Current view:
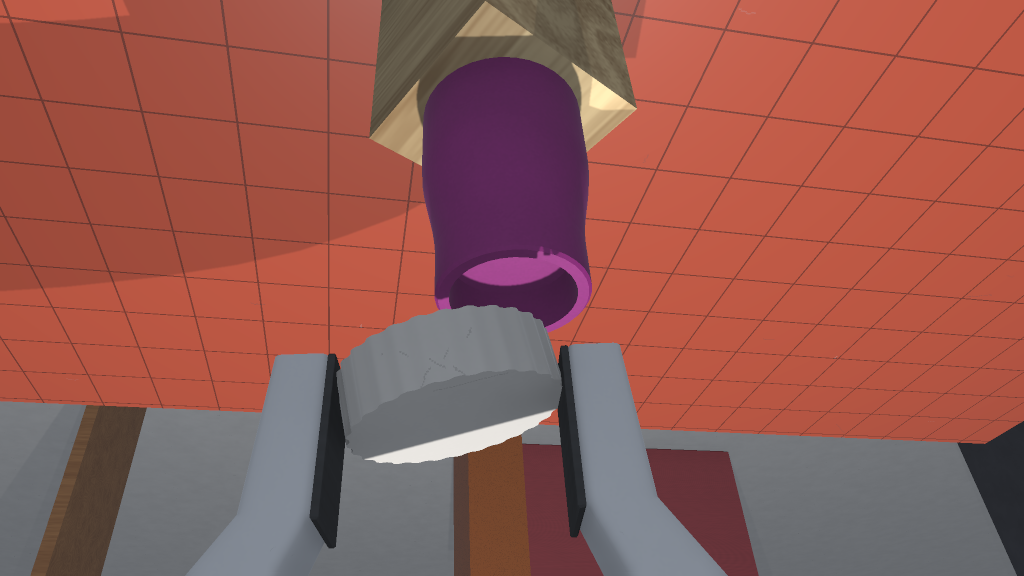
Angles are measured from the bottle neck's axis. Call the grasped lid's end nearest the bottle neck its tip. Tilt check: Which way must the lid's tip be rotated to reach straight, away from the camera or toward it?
The tip must be rotated 7° away from the camera.
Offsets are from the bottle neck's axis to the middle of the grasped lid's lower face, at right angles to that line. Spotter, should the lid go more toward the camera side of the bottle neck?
No
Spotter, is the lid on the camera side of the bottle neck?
Yes
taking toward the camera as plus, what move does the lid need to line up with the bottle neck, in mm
-13 mm
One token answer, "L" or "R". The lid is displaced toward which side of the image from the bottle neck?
L
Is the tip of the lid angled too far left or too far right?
Too far left
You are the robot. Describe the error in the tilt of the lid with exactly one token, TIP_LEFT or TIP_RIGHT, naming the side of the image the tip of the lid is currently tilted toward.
TIP_LEFT
